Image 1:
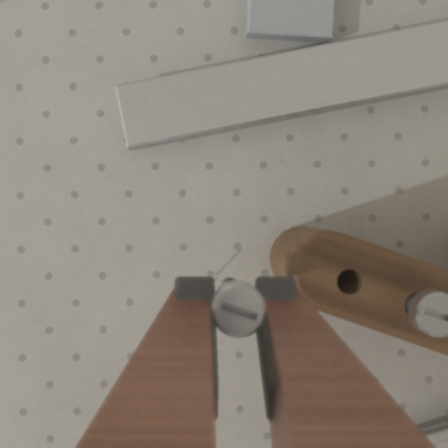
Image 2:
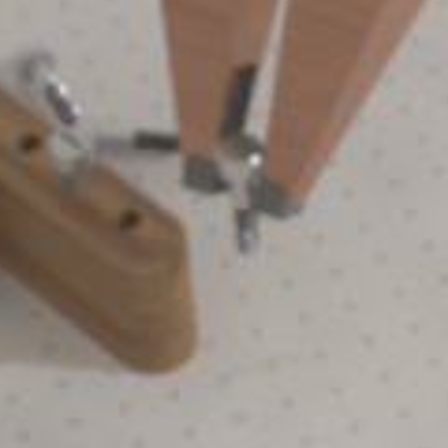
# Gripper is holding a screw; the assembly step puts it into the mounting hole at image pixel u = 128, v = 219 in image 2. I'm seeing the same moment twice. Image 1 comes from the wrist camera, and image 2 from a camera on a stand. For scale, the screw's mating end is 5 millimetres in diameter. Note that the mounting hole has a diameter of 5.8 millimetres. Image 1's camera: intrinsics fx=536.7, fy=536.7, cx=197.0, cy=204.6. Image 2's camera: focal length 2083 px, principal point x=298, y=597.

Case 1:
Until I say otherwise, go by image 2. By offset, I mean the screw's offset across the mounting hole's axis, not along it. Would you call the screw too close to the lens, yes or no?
Yes

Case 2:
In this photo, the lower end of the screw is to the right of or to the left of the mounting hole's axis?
right
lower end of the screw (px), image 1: x=229, y=288
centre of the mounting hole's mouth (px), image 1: x=349, y=281
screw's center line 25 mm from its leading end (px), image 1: x=238, y=309
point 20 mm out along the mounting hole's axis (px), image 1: x=379, y=296
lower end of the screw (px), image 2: x=246, y=246
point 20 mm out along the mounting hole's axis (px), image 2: x=118, y=147
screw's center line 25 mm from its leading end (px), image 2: x=239, y=154
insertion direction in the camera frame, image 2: [0.03, 0.58, 0.82]
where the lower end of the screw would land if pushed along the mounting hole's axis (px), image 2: x=247, y=256
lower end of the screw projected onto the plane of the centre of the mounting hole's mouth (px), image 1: x=229, y=286
